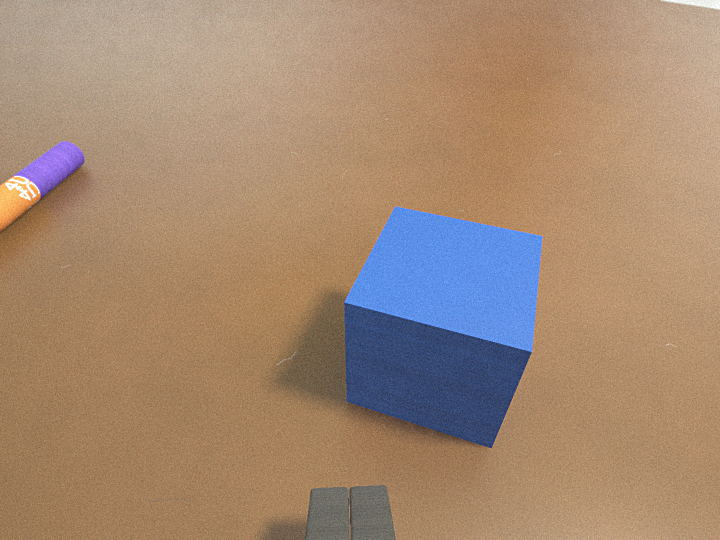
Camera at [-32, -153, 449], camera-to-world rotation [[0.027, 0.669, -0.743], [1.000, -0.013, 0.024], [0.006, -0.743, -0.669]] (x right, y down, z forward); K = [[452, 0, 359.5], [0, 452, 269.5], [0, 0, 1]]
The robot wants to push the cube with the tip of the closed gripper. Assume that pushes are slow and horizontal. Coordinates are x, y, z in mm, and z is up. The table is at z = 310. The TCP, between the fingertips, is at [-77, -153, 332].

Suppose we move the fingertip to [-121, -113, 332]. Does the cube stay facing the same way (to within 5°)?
No.
